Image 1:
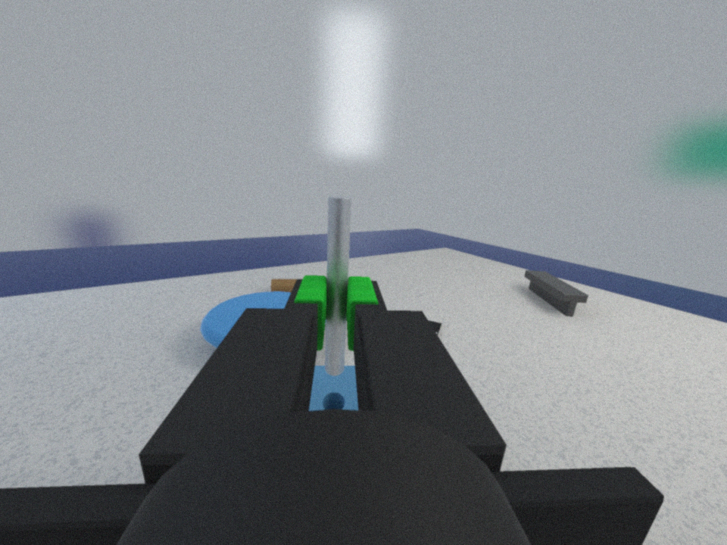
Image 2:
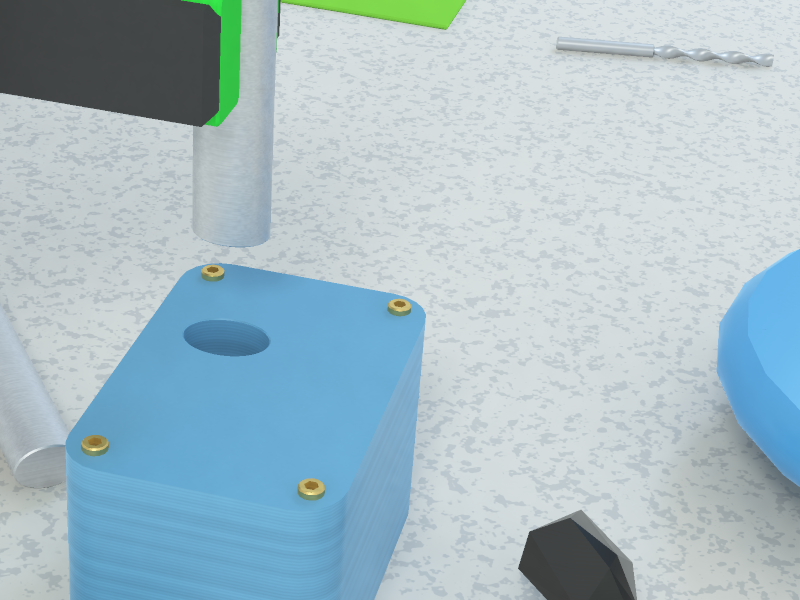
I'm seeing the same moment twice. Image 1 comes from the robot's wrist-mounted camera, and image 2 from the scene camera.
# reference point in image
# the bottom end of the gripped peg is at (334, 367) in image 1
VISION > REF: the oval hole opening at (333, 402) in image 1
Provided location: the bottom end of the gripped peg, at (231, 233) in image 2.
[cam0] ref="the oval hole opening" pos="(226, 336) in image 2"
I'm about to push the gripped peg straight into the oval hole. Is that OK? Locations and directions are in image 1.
Yes. It's lined up and straight, so slide it straight in.
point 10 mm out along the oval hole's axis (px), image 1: (334, 386)
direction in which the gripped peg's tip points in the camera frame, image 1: [-0.06, 0.95, 0.30]
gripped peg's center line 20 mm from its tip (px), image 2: (233, 128)
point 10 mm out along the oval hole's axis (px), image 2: (227, 288)
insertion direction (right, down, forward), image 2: [-0.07, 0.86, 0.51]
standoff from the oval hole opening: 21.2 mm
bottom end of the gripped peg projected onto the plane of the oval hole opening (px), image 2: (228, 337)
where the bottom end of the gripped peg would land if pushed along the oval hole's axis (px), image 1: (333, 401)
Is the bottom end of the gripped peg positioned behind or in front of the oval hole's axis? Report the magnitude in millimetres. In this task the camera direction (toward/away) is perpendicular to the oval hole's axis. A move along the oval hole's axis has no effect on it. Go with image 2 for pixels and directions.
in front, 0.1 mm
